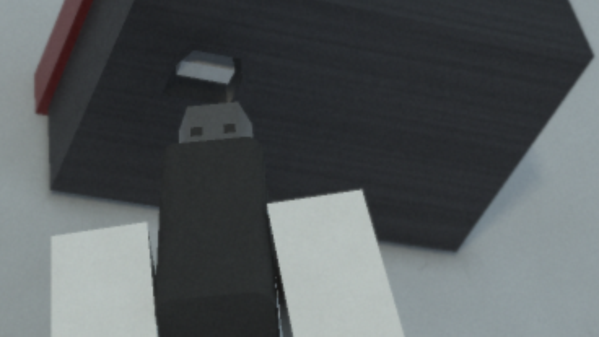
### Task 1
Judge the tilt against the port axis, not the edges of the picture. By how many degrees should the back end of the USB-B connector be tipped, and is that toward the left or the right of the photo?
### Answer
4°, toward the right.
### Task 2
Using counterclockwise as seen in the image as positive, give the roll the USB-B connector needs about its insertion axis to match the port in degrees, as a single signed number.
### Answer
-26
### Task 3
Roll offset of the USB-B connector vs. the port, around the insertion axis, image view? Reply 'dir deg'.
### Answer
ccw 26
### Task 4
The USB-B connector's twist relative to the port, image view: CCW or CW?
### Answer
CCW
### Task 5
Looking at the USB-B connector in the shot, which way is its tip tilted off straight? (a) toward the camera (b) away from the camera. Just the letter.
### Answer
b
